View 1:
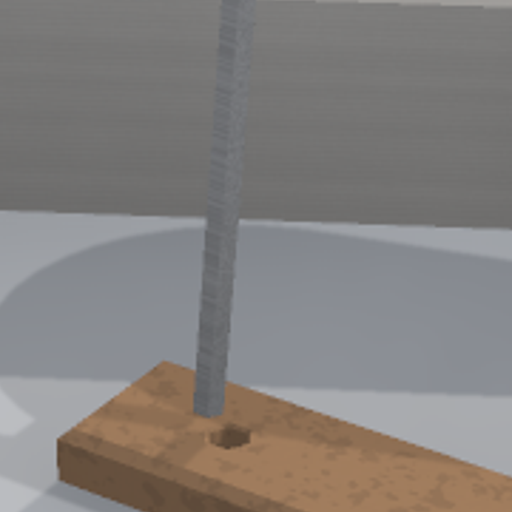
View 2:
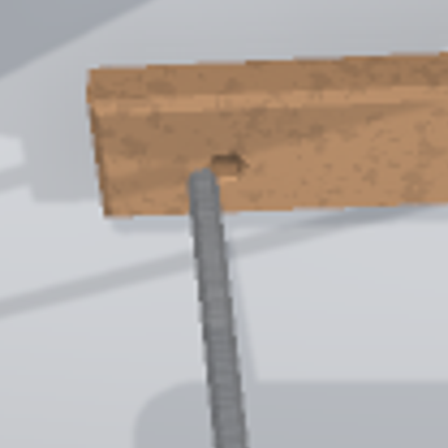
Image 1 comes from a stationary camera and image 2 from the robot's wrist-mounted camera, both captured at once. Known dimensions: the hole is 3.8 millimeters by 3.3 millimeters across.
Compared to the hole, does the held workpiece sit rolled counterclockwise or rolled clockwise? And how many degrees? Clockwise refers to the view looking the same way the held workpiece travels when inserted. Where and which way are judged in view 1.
Unclear from this view: somewhere between 26° clockwise and 10° counterclockwise. A closer look or another angle would help.

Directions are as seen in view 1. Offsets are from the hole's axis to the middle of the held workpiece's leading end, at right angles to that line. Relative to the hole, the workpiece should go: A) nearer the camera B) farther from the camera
A

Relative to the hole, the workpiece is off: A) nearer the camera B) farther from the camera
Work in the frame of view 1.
B

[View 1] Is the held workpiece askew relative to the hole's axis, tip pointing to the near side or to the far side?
Far side

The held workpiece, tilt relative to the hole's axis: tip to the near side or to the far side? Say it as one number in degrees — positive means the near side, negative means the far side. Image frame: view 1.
-2

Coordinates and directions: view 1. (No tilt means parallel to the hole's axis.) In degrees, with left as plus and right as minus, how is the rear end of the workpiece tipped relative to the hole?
-3°
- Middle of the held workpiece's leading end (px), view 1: [208, 409]
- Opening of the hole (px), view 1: [228, 435]
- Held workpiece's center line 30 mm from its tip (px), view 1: [231, 94]
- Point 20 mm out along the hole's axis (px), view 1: [230, 227]
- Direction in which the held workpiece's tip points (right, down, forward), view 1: [-0.07, 0.83, 0.55]
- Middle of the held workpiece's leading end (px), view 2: [202, 177]
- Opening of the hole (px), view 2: [226, 168]
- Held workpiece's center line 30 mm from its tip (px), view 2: [229, 431]
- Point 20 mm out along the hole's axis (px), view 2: [230, 331]
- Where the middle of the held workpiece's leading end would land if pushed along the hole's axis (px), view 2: [201, 165]
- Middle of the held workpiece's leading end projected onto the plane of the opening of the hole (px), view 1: [208, 425]

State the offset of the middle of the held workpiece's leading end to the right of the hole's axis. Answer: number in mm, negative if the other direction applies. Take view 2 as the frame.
-2
